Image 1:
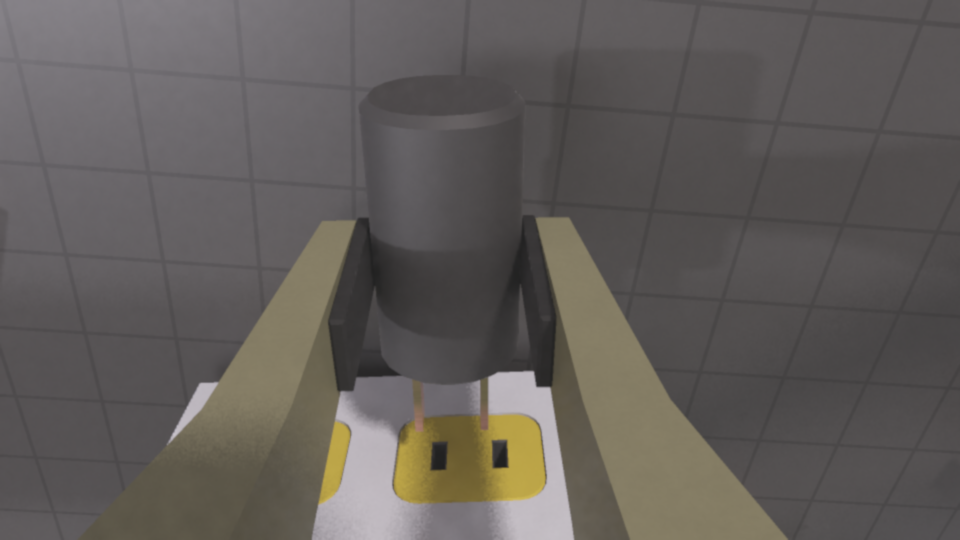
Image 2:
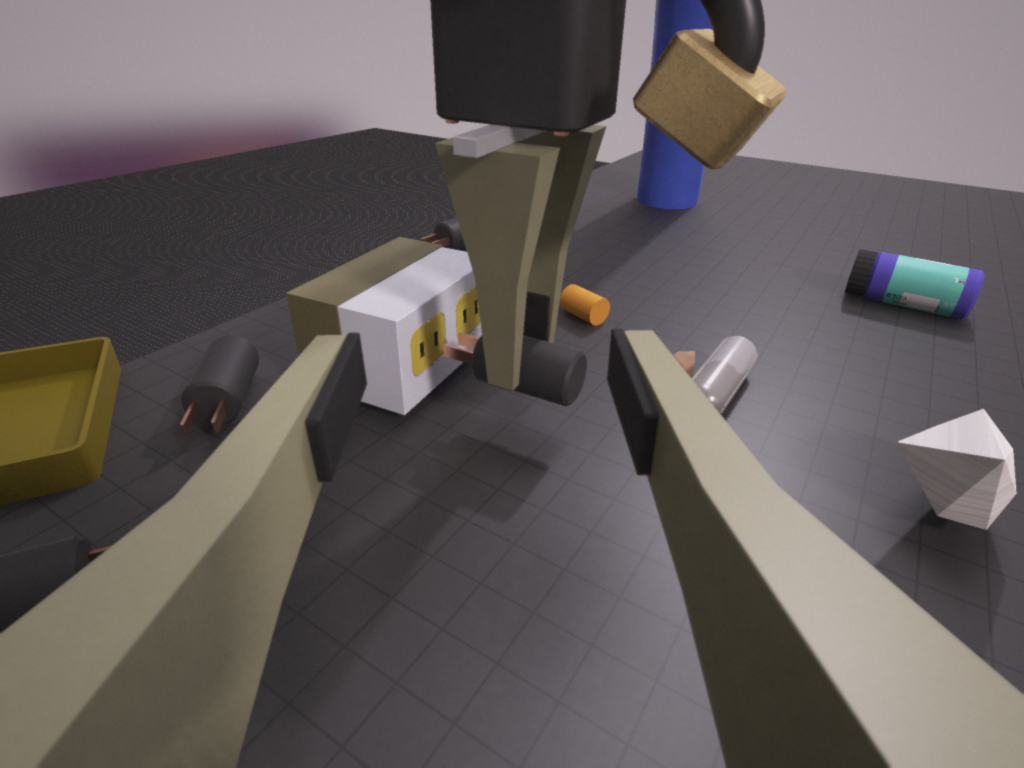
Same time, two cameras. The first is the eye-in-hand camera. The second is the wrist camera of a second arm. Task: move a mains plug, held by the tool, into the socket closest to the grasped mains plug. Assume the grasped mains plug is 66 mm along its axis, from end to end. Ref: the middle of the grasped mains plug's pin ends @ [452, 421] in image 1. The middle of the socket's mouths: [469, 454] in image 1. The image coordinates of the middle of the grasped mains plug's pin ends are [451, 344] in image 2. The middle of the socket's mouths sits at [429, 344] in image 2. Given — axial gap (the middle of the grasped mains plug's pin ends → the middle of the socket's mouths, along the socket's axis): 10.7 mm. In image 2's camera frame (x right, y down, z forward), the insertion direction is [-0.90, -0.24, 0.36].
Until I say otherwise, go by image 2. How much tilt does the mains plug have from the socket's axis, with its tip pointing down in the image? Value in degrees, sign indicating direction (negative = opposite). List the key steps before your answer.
Tip at [451, 344]
50 mm back along its center line: [544, 370]
If it were straight, that would be at [546, 368]
The difference has a component of 2.3 px down in the image
At about 2.21 px/mm, that's 2.3 / 2.21 = 1.0 mm
Its back end leans asin(1.0 / 50) = 1° that way, so its tip points up in the image
So: -1
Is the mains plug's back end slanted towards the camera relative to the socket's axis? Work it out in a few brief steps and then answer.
If it were straight, the mains plug would be seen about 62° from end-on
It's seen about 61° from end-on
Its back end leans 62 - 61 = 1° towards the camera, so its tip points away from the camera
So: yes
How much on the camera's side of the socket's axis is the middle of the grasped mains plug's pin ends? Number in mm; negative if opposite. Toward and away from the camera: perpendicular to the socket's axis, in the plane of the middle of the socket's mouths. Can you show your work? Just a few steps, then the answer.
Image 2: tip at [451, 344], socket at [429, 344]
Image 1: tip at [452, 421], socket at [469, 454]
Let g be the gap along the axis, d the offset away from image 2's camera, and s the offset downward in image 2
s ≈ -2.8 mm
In image 2 it looks 10.1 mm out along the axis: 0.87 g + 0.49 d = 10.1
In image 1 it looks -3.0 mm across the axis (right is positive): -0.81 d + 0.59 s = -3.0
Solving: g = 10.7 mm, d = 1.7 mm
So: -1.7
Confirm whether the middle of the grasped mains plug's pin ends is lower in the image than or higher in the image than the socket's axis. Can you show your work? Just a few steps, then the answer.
Tip at [451, 344], socket at [429, 344]
Gap along the axis ≈ 10.7 mm
Pushed straight in, it lands at [432, 339]
Its miss has a component of 5.7 px up in the image
Scale that way ≈ 2.05 px/mm
Offset = 5.7 / 2.05 = 2.8 mm
So: higher
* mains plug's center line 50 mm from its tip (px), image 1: [445, 189]
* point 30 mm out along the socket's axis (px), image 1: [461, 337]
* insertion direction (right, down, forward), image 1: [0.04, 0.86, 0.50]
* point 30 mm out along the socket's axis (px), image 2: [483, 358]
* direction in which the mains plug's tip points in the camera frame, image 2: [-0.89, -0.26, 0.38]
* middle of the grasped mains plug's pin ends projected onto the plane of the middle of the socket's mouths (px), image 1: [455, 460]
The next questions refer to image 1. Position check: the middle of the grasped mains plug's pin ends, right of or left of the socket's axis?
left
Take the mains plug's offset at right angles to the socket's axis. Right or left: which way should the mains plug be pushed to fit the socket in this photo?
It should be pushed to the right.
